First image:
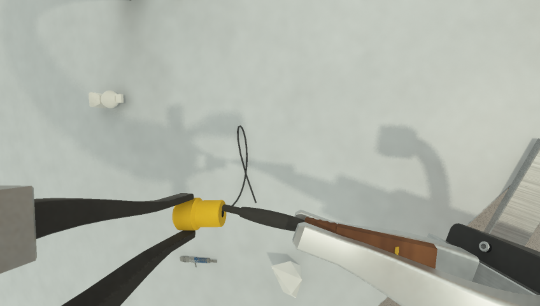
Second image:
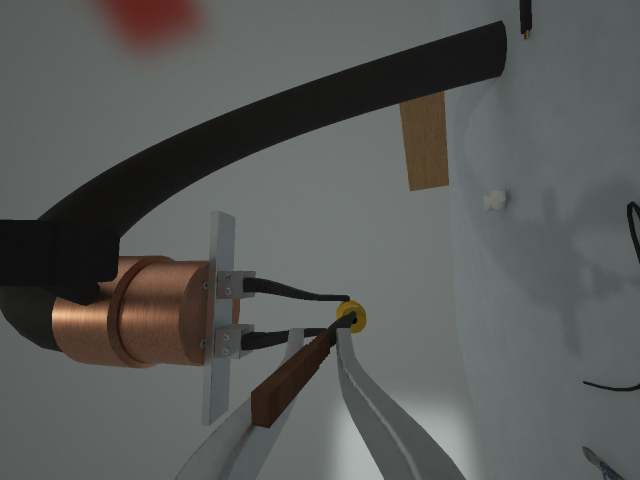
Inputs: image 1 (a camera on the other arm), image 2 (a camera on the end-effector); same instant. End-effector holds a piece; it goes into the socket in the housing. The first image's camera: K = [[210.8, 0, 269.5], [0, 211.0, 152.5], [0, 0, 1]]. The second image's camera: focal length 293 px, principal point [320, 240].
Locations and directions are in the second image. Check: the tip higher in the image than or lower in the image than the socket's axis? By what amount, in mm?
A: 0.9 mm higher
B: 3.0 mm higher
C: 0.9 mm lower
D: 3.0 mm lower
B
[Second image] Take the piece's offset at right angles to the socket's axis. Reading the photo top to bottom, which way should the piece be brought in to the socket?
Toward the bottom
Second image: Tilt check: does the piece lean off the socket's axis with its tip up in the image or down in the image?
up
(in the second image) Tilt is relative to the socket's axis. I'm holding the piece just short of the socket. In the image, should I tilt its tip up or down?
Down
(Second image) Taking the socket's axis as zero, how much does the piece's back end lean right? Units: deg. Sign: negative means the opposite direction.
-18.5
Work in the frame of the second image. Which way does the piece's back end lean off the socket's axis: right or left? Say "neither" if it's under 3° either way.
left
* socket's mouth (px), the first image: [222, 213]
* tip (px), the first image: [223, 207]
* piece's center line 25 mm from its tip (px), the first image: [266, 217]
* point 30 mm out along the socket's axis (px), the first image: [279, 212]
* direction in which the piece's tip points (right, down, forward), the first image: [-0.91, -0.08, 0.41]
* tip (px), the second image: [353, 314]
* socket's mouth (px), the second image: [353, 320]
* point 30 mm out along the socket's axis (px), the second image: [359, 330]
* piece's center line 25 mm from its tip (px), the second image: [339, 328]
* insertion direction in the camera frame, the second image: [0.03, 0.12, 0.99]
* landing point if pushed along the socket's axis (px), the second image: [353, 314]
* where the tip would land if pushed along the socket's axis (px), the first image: [222, 207]
